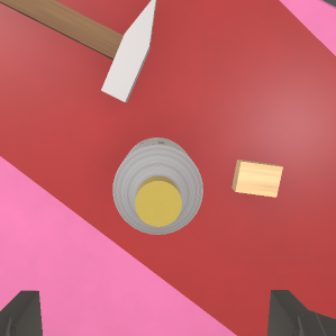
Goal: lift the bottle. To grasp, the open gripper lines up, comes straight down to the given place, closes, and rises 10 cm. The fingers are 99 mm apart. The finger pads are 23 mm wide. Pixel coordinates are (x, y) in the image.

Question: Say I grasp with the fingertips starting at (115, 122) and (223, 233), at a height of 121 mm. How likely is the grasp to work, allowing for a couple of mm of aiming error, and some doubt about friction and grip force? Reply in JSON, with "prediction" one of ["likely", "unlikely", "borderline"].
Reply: {"prediction": "borderline"}
